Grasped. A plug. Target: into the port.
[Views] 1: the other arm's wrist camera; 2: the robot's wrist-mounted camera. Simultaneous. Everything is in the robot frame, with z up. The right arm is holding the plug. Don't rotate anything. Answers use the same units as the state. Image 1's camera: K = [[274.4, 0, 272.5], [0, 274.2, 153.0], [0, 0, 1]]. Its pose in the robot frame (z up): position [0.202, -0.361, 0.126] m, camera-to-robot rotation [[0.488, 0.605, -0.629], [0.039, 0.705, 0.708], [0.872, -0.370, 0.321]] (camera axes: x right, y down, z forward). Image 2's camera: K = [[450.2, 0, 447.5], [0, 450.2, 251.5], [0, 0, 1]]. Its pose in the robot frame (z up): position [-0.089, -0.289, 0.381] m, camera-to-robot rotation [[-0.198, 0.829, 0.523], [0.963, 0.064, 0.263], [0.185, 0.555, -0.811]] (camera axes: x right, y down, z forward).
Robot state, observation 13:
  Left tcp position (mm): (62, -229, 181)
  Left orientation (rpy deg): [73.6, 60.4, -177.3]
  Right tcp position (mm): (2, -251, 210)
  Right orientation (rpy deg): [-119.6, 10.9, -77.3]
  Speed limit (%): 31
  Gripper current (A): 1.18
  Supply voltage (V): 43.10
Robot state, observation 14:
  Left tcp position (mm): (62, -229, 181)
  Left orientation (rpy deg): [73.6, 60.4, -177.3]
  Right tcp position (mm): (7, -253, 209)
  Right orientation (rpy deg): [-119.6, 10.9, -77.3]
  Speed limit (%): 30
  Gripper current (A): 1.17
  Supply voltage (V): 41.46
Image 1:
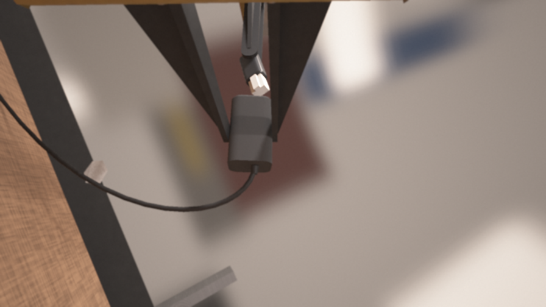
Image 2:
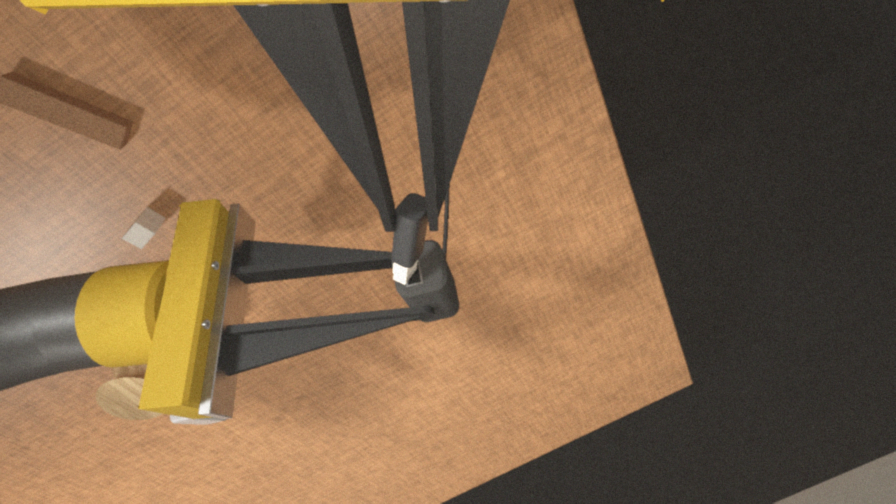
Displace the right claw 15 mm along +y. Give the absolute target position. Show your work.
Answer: Now at (7, -253, 209)
Move by (0, 15, 0)
x: 7 + 0 = 7
y: -253 + 15 = -238
z: 209 + 0 = 209
Answer: (7, -238, 209)
